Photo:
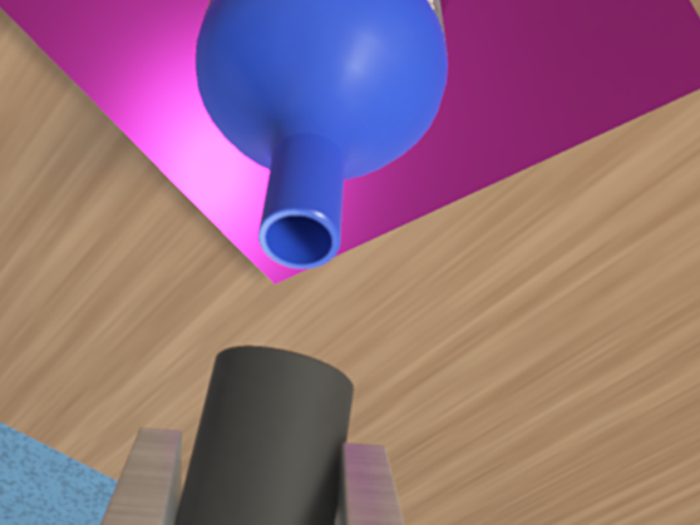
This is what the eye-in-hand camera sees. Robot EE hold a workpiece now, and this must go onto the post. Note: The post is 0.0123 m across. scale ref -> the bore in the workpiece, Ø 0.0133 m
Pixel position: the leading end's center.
(284,372)
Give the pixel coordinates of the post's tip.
(298,240)
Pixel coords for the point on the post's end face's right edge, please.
(339,245)
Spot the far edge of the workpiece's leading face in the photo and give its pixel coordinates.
(283,392)
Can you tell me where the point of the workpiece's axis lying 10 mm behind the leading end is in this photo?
(268,454)
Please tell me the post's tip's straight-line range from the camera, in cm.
12.1 cm
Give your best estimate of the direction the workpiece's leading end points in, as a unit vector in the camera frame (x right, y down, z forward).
[0.21, -0.78, 0.59]
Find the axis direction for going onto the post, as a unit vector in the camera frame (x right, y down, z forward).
[0.12, -0.53, 0.84]
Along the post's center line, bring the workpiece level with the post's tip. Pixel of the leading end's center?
(298,254)
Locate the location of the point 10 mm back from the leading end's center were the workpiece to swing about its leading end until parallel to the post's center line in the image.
(275,443)
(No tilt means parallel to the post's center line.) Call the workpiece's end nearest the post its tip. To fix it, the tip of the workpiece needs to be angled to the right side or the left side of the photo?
It needs to be angled to the left side.
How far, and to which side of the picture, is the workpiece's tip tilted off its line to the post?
4° to the right
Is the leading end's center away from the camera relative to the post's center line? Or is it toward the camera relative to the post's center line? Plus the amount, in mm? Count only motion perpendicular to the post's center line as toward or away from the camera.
3 mm away
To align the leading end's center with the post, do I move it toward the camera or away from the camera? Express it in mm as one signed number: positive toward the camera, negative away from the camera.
+3
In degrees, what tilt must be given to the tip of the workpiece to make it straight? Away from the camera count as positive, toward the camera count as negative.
+20°
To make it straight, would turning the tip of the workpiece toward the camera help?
No
